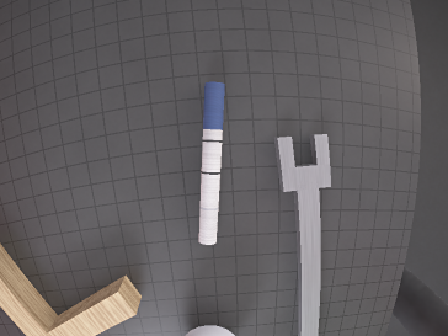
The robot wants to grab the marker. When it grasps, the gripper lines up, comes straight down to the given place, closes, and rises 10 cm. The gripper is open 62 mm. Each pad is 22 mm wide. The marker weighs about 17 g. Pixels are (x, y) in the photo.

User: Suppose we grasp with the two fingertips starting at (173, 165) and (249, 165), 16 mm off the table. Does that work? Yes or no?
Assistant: No
